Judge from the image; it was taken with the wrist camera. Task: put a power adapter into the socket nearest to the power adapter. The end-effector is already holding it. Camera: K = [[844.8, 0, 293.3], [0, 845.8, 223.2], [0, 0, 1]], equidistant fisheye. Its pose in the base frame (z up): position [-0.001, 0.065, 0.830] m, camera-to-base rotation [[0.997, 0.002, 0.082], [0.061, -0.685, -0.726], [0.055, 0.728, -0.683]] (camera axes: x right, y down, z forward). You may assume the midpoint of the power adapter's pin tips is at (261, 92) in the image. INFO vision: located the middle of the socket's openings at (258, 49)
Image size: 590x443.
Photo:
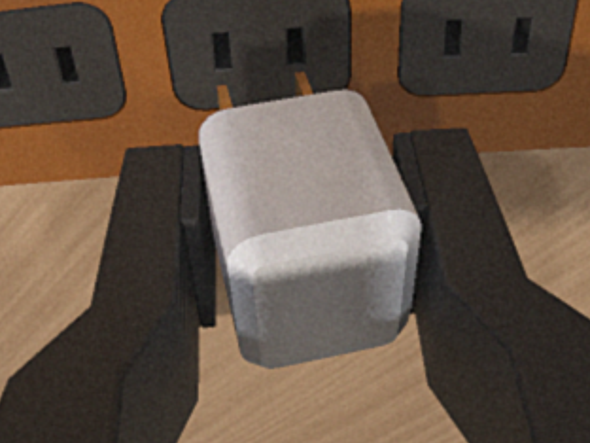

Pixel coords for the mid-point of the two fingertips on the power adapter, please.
(299, 195)

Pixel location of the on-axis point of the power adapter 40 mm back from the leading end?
(321, 280)

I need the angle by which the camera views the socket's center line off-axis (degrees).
35°

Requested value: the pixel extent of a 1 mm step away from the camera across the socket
4.7

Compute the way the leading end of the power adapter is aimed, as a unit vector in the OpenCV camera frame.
[-0.22, -0.71, 0.66]

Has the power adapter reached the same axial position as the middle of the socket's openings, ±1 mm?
No

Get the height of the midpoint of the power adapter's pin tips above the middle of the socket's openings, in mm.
11.9 mm

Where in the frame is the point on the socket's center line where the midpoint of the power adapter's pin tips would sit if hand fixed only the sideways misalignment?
(260, 91)

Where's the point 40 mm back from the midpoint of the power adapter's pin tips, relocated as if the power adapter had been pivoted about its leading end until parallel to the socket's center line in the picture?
(270, 285)

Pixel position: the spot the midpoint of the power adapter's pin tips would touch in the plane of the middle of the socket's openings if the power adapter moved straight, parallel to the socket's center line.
(259, 50)

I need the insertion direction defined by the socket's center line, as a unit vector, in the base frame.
[0.00, 0.00, -1.00]

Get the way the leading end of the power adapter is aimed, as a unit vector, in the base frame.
[-0.17, -0.01, -0.99]

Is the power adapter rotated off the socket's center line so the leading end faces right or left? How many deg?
Left, 10°

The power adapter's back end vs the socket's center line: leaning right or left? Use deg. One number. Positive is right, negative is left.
10

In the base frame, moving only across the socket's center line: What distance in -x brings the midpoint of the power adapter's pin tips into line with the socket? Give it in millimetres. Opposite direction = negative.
0.1

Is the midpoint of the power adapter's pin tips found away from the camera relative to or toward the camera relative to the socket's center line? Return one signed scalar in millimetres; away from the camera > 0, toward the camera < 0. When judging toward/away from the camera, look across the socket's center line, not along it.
0.2

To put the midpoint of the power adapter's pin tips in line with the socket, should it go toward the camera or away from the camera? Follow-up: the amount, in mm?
Toward, 0.2 mm

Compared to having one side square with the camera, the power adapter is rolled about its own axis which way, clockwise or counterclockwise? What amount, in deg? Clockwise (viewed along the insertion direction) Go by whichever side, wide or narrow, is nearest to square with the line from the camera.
Clockwise, 11°
